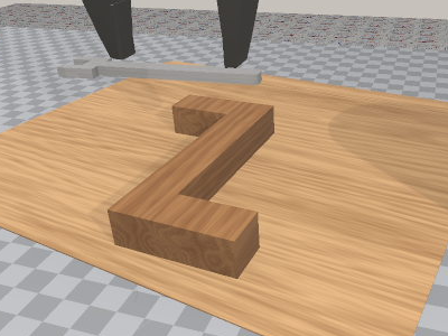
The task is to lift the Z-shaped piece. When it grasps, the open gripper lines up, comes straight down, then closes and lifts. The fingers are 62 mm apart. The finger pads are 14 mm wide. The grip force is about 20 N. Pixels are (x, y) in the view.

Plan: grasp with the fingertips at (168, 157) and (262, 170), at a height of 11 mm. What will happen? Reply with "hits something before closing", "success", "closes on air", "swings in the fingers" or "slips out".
success
